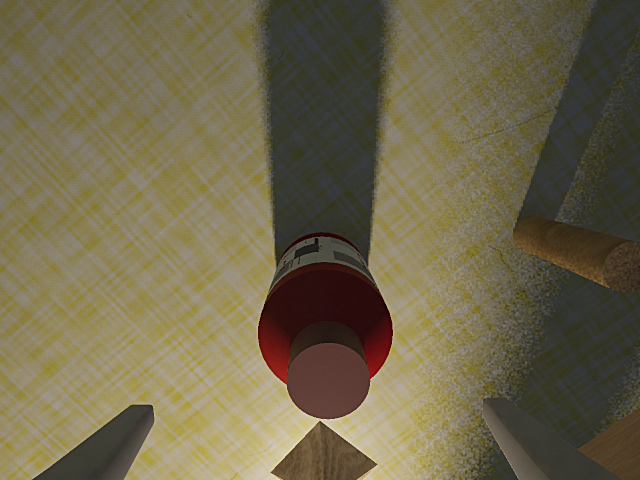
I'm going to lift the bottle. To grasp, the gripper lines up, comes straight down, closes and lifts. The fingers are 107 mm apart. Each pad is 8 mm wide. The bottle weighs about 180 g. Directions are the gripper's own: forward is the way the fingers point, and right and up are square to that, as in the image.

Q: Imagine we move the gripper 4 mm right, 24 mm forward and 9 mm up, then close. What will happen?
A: It's held firmly, and lifts cleanly.

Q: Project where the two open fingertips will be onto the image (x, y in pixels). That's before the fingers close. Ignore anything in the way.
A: (186, 352) and (467, 347)

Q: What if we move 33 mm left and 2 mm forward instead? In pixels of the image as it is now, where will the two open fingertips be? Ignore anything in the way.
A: (56, 412) and (381, 405)

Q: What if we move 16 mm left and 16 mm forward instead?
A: (126, 387) and (421, 381)

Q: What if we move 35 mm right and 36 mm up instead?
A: (257, 305) and (602, 299)
